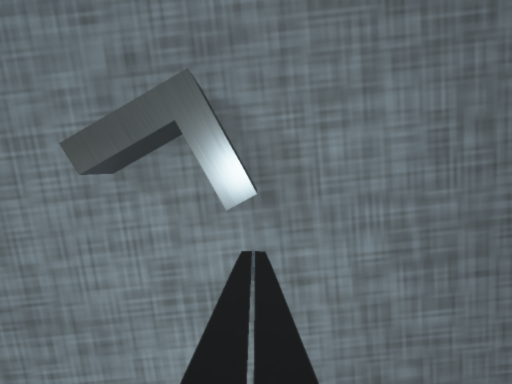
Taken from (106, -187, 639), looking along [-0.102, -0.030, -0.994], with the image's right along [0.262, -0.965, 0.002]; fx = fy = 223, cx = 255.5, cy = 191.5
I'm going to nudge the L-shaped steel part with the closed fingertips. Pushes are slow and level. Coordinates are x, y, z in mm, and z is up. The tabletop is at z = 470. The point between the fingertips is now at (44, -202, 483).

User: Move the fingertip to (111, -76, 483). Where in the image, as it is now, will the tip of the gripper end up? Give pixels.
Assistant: (98, 118)

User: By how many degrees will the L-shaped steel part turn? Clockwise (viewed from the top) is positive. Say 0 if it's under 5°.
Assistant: 31
